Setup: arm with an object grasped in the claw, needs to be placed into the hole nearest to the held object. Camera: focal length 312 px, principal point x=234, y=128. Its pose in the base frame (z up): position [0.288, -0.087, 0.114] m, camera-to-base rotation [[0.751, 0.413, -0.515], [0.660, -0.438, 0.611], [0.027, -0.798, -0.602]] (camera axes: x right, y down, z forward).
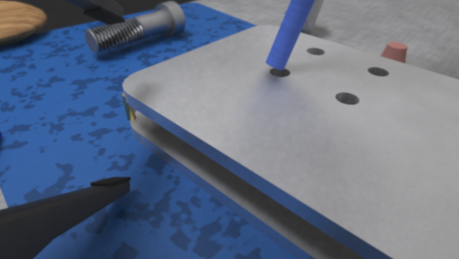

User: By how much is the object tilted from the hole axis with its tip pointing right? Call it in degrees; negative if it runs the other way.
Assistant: -16

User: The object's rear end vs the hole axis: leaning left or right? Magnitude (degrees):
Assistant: right, 16 degrees

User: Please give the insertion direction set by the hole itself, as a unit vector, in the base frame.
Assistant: [0.00, 0.00, -1.00]

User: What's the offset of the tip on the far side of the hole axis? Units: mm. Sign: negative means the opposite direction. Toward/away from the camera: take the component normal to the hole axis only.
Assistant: +1.3

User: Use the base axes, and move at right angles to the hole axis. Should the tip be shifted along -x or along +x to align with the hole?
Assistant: +x

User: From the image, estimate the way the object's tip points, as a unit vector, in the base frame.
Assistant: [-0.15, -0.29, -0.94]

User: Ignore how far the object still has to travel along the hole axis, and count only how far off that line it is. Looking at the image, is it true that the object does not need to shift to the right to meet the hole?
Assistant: No

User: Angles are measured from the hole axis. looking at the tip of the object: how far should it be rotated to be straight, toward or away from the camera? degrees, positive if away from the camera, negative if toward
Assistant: +10°

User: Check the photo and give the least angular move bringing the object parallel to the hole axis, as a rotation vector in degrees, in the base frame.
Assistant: [17, -9, 0]

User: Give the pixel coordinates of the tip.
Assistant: x=274, y=65

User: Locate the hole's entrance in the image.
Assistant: x=279, y=72

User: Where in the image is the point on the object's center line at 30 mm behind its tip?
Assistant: x=296, y=14

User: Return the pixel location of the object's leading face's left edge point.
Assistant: x=265, y=61

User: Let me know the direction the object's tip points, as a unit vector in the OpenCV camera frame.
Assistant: [-0.33, 0.82, 0.47]

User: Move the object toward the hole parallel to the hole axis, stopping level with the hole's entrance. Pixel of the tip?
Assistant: x=274, y=70
